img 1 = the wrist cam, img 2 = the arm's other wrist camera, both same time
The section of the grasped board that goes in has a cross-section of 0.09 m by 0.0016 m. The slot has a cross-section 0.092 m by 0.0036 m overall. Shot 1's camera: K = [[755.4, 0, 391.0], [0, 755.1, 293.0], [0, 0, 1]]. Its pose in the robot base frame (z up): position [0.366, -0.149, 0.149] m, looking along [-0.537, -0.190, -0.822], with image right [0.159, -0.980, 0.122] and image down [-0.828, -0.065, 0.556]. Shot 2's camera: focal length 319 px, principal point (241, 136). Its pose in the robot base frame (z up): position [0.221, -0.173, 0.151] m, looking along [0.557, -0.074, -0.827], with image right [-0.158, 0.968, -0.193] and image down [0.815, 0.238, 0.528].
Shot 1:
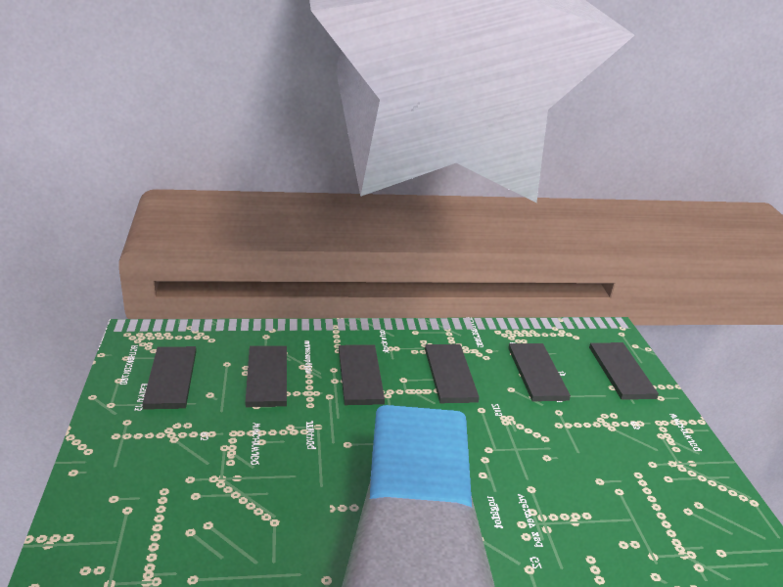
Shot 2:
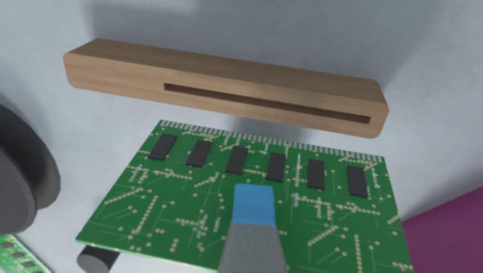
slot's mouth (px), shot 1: (393, 290)
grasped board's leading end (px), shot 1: (380, 321)
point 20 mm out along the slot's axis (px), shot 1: (407, 352)
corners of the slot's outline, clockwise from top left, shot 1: (155, 281), (612, 283), (608, 298), (157, 297)
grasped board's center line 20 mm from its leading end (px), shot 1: (394, 391)
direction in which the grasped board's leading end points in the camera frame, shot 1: [-0.12, -0.50, 0.86]
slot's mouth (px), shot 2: (263, 102)
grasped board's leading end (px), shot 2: (267, 138)
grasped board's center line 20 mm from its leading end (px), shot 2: (260, 172)
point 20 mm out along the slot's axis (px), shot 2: (256, 125)
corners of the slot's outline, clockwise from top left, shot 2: (164, 82), (370, 116), (367, 124), (164, 90)
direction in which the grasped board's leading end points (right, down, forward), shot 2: [0.19, -0.59, 0.79]
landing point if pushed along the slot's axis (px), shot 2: (272, 116)
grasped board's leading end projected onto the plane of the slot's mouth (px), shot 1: (370, 264)
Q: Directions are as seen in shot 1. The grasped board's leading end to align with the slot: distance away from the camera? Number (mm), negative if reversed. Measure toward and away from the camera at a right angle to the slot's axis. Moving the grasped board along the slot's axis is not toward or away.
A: 7
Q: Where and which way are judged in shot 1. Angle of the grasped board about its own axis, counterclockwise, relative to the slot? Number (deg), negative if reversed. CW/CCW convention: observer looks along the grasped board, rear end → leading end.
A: 0
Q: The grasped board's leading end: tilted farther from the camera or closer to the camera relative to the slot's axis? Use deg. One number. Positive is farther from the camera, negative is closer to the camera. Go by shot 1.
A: 4
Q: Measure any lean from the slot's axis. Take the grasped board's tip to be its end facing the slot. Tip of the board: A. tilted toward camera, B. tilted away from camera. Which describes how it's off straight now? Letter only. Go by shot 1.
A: B
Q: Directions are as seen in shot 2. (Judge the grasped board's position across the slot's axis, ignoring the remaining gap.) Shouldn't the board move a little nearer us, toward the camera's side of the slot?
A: Yes
